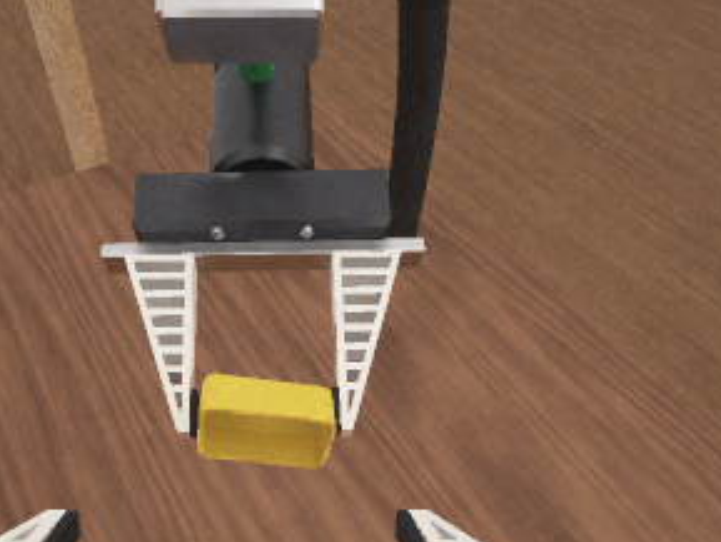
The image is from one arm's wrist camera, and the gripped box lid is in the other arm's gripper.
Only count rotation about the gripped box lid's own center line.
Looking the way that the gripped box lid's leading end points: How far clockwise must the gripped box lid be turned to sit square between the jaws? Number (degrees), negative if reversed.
10
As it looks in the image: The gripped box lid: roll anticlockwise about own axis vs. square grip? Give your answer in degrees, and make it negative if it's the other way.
-10
